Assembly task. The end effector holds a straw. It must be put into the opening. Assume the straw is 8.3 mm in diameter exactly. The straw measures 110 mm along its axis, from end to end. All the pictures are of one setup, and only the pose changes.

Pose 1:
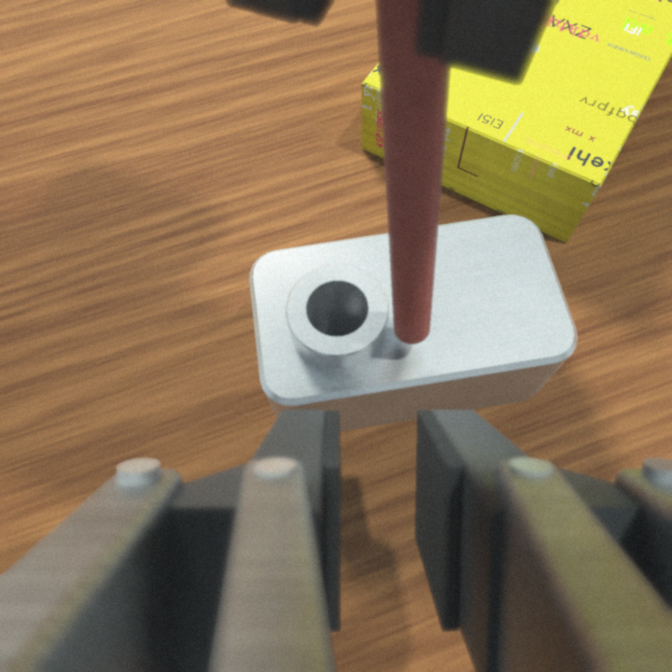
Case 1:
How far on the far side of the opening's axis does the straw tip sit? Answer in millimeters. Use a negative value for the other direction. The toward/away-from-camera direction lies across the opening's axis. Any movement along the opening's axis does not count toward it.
-5.0
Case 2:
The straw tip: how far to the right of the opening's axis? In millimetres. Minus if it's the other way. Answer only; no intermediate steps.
17.4
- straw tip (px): x=411, y=327

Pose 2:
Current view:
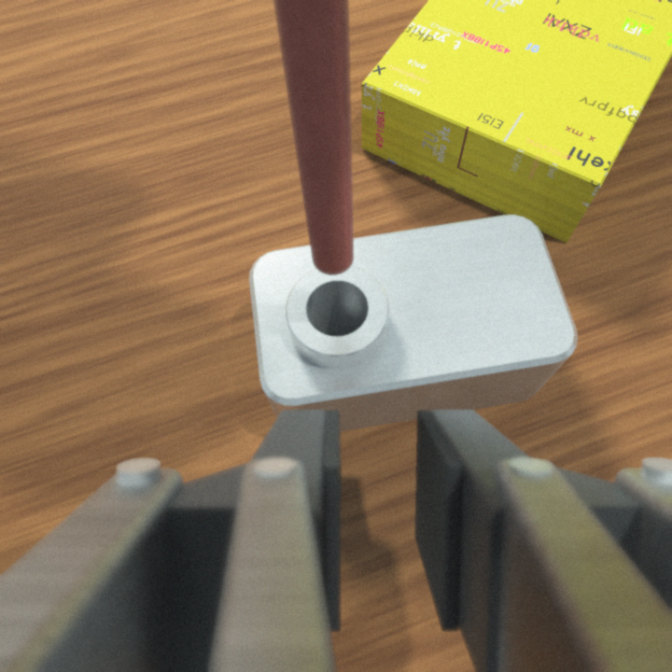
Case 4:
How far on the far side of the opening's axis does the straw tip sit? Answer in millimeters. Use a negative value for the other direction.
0.0
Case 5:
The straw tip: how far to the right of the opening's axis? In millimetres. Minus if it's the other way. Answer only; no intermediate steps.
0.0
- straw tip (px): x=332, y=257

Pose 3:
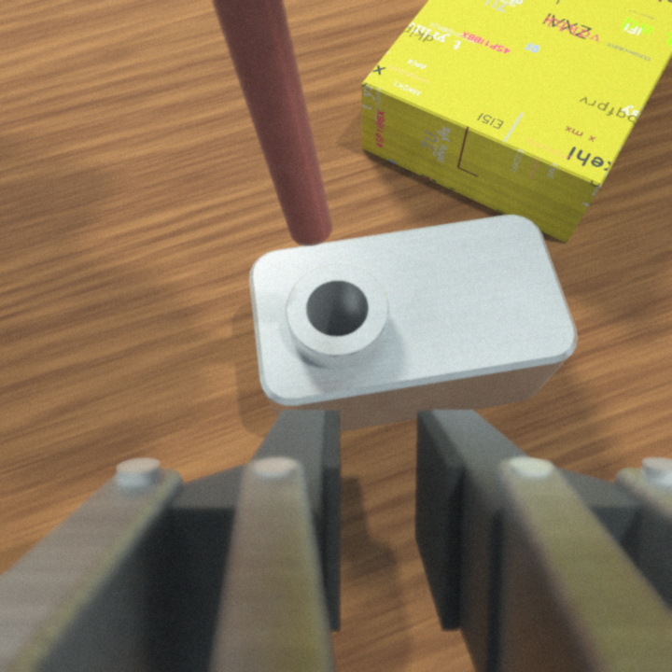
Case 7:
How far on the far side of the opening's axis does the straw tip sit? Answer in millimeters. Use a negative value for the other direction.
3.5
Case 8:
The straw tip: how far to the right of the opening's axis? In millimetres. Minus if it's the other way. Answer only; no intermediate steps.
-3.6
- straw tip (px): x=311, y=228

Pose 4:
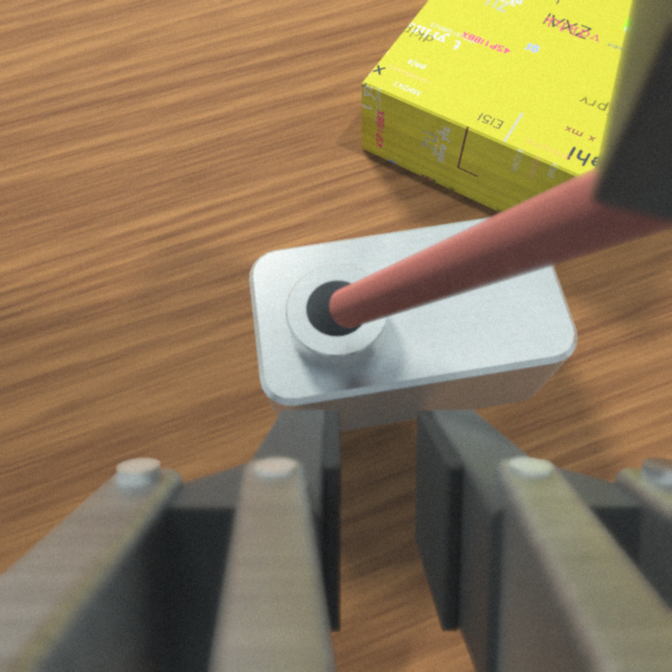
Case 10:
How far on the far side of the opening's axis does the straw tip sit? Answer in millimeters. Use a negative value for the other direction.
-7.8
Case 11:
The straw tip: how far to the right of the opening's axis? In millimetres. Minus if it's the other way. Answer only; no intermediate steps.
2.3
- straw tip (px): x=347, y=307

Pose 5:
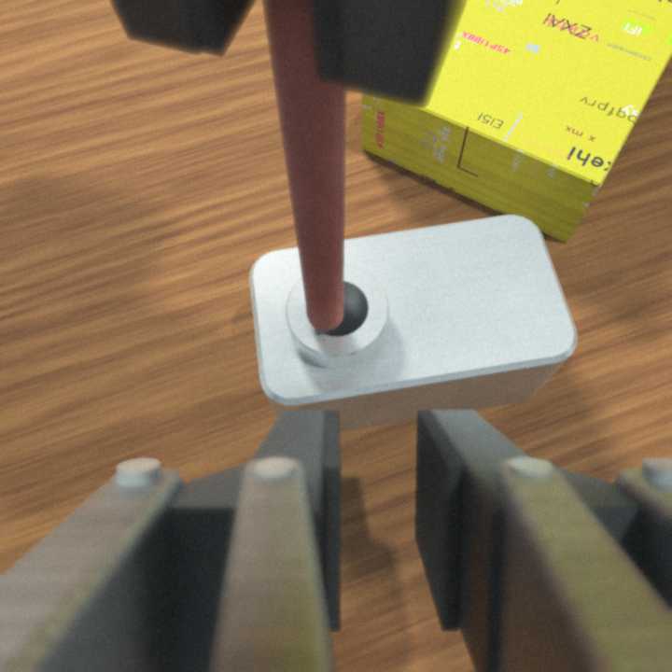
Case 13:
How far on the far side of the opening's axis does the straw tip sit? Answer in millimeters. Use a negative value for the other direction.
-2.5
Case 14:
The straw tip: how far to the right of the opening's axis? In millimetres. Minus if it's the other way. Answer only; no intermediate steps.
-2.9
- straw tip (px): x=325, y=313

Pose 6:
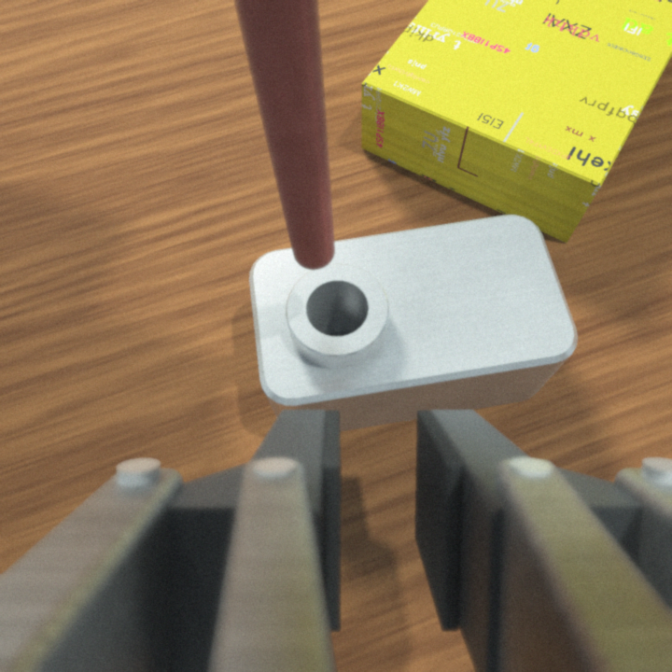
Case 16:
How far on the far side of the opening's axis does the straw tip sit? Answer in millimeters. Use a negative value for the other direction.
0.7
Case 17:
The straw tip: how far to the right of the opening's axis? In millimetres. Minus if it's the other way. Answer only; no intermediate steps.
-3.6
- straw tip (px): x=313, y=250

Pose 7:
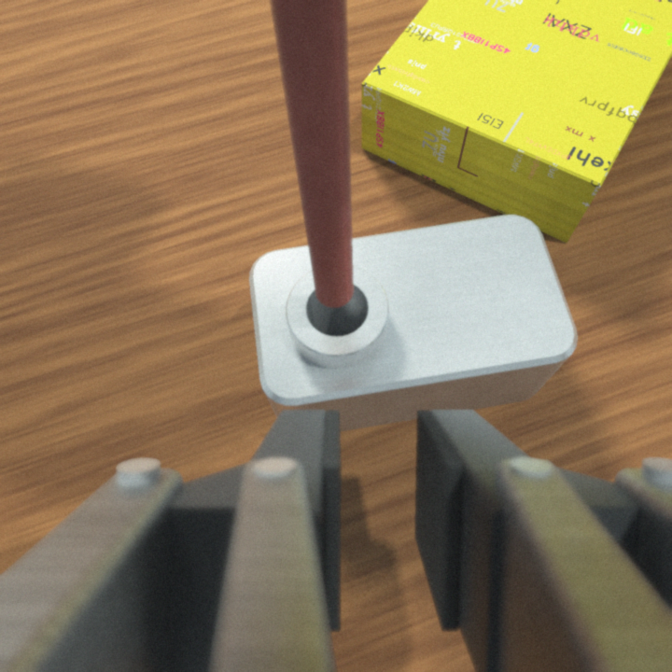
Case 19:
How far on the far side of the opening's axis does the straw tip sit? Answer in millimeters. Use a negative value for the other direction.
-1.2
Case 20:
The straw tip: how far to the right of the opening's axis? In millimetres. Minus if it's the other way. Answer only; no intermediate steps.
-0.3
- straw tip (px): x=334, y=290

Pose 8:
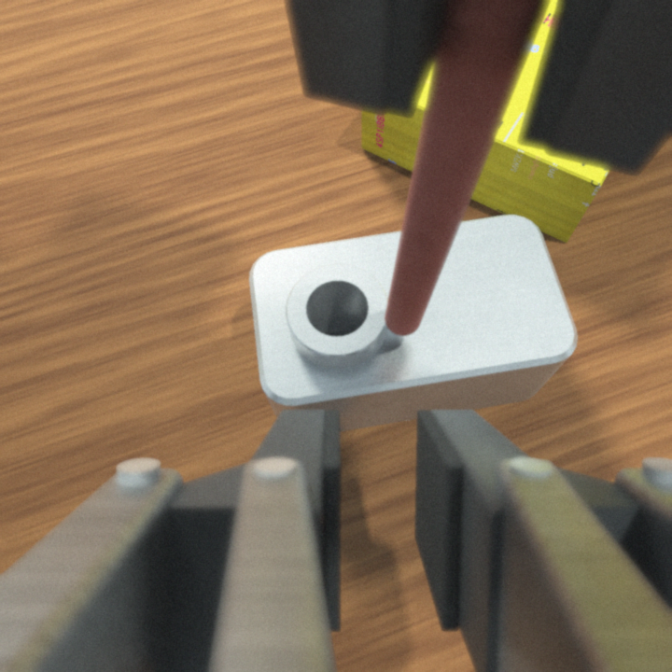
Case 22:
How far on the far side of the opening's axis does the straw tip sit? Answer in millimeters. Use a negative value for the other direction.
-3.3
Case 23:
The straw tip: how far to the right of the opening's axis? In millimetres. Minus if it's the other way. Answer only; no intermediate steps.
15.2
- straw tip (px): x=402, y=318
